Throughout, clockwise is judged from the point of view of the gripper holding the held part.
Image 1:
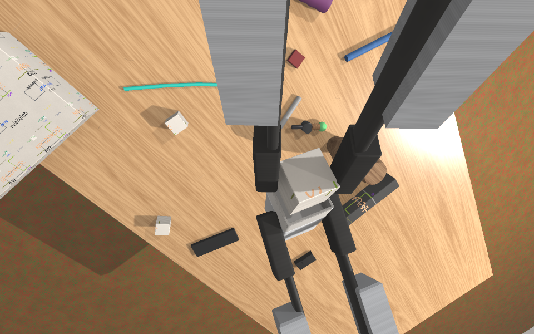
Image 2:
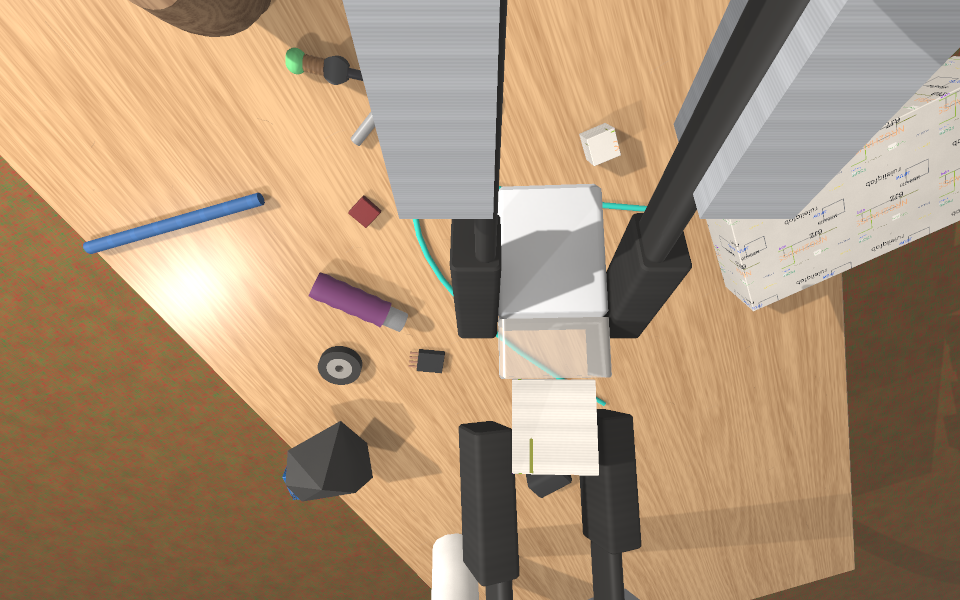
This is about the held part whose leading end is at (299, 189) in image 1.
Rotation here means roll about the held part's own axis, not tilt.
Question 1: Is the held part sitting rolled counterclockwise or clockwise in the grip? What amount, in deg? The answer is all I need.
24° counterclockwise
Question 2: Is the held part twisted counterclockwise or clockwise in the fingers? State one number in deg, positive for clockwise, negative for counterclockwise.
-24
